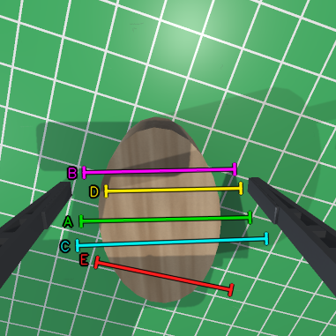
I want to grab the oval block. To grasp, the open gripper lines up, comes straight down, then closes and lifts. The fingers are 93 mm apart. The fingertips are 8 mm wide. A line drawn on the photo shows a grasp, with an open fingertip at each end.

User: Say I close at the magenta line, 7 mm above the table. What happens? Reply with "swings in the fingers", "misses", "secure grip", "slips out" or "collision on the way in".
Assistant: secure grip
